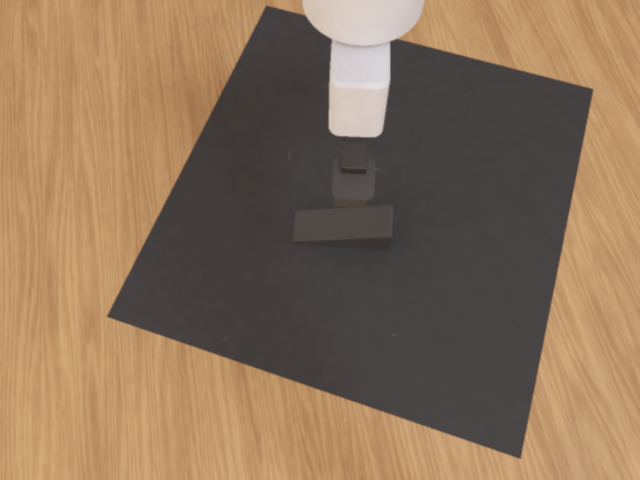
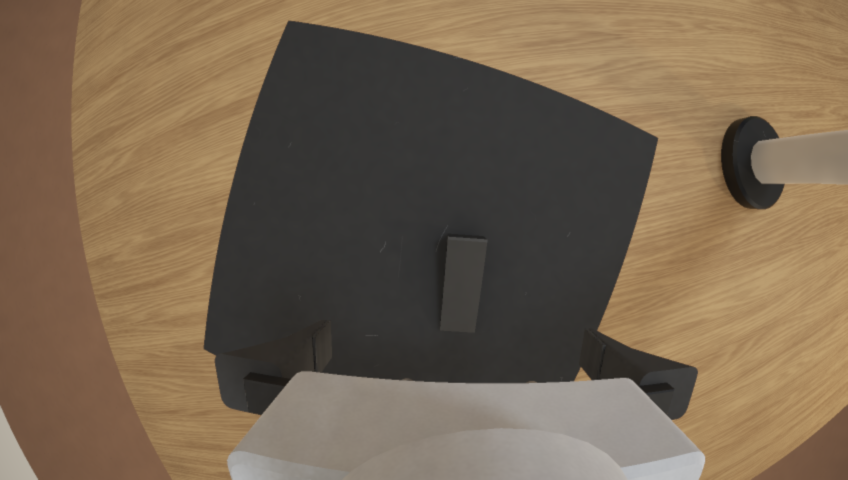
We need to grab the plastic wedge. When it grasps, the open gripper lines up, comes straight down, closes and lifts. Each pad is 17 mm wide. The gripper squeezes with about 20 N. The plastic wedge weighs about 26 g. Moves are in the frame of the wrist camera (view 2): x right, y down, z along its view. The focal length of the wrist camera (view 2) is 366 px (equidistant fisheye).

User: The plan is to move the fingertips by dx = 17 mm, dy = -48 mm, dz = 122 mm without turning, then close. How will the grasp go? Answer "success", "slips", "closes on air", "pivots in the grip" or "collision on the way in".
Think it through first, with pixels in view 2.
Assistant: Open fingertips: (393, 232) and (538, 238)
Their height above the table: 5 mm
Way in: clear.
The fingers overlap it by 19 mm from their tips.
Width at the pads: 27 mm
Once gripped, the pads press on it head-on.
Weight: about 26 g
Center of mass: (463, 273), 26 mm horizontally from the middle of where it's gripped
The pads can hold that.
Answer: success

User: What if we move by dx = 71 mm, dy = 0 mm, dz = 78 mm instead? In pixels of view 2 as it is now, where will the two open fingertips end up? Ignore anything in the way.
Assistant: (472, 306) and (626, 307)

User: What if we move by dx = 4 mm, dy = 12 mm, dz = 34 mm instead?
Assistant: (356, 344) and (561, 350)

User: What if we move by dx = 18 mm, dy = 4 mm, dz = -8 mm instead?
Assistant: (369, 354) and (623, 355)

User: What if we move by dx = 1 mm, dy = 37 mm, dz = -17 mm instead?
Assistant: (330, 433) and (589, 438)

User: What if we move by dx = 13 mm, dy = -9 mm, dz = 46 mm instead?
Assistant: (374, 302) and (570, 308)

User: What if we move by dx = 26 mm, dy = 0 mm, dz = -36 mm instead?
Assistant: (381, 369) and (675, 363)

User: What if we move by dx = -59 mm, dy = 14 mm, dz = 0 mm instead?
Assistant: (218, 358) and (448, 384)

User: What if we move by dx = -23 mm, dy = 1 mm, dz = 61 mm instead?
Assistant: (319, 312) and (502, 321)
